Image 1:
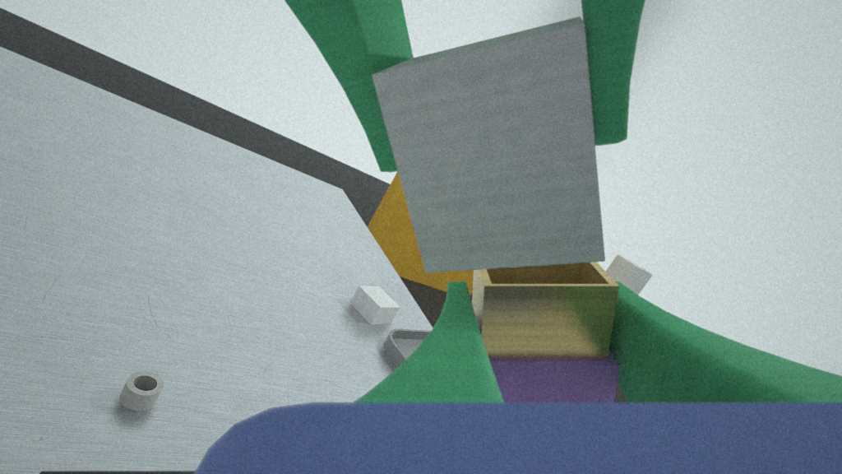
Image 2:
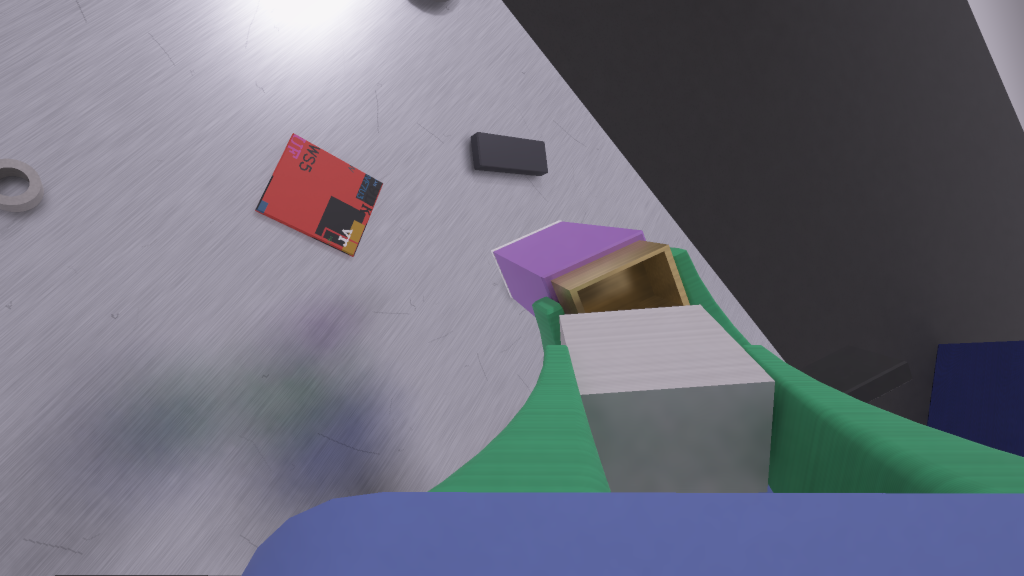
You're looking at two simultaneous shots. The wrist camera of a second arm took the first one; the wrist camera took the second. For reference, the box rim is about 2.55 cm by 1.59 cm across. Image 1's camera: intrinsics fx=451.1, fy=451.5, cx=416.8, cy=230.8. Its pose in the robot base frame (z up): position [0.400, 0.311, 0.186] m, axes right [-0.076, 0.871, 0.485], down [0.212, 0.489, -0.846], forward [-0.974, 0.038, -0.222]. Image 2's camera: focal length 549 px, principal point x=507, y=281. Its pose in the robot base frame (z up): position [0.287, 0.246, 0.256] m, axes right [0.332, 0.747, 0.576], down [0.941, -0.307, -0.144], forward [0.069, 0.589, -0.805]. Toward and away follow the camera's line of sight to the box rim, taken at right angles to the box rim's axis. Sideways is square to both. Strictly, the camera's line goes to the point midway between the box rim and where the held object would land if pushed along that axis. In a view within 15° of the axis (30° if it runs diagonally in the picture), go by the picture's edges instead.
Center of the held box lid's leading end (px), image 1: x=515, y=240
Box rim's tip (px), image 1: x=540, y=268
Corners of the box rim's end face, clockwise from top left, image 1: x=474, y=254, x=589, y=254, x=619, y=286, x=484, y=286
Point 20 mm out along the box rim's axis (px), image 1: x=550, y=172
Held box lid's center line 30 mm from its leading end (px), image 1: x=485, y=71
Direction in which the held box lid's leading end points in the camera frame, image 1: [0.24, 0.89, 0.39]
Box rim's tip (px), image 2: x=631, y=298
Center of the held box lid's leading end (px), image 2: x=629, y=352
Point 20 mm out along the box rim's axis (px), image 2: x=673, y=316
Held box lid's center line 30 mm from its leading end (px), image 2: x=668, y=430
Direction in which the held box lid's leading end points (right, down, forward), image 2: [0.01, -0.30, 0.96]
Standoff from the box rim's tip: 9.1 mm
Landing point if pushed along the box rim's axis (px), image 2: x=613, y=342
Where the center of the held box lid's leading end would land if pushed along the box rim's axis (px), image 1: x=511, y=285
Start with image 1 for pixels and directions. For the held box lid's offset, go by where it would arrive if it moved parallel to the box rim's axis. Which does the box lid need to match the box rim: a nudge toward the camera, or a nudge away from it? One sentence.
It needs a nudge away from the camera.
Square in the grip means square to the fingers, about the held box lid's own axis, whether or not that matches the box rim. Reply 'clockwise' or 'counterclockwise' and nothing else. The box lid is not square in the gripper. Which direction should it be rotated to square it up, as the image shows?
clockwise
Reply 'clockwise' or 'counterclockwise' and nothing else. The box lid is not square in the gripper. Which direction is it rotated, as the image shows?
counterclockwise
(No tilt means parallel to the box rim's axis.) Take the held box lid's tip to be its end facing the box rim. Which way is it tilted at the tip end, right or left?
right
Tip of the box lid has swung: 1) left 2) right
2
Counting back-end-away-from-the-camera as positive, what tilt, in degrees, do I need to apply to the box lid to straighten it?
8 degrees
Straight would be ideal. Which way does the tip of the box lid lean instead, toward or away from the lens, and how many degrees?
Away from the lens, 8°
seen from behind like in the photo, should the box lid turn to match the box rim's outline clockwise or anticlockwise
anticlockwise
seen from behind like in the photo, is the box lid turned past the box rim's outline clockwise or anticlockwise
clockwise
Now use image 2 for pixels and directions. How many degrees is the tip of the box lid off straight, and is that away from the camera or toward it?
6°, away from the camera
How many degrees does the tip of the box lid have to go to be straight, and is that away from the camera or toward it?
6°, toward the camera
